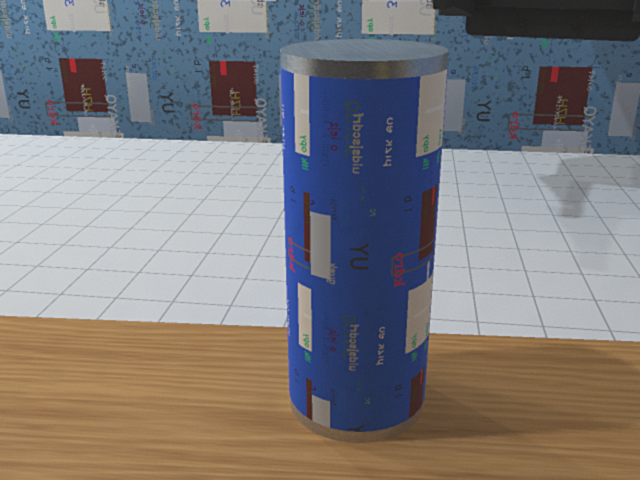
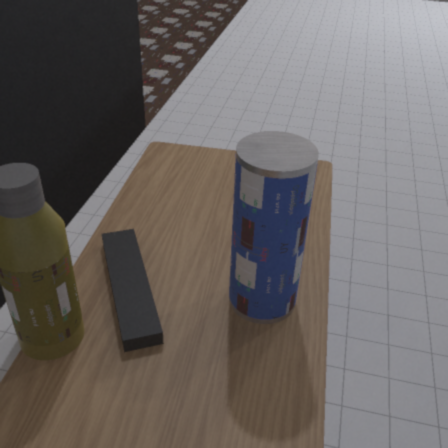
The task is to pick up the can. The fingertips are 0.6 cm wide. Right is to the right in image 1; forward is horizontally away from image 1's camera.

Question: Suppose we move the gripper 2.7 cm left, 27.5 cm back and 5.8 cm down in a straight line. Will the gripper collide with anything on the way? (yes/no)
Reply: no
